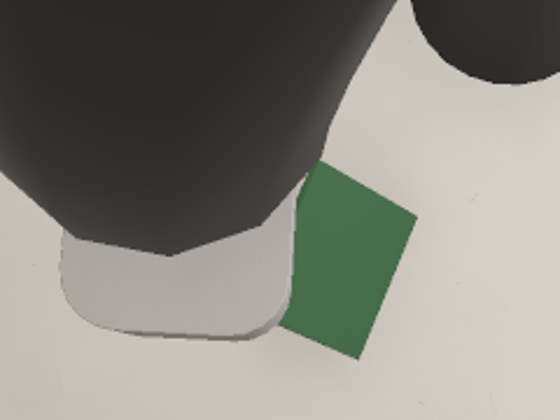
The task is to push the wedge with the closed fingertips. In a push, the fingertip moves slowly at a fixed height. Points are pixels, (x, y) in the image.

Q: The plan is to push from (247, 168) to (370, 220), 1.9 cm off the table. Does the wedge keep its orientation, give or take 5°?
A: No
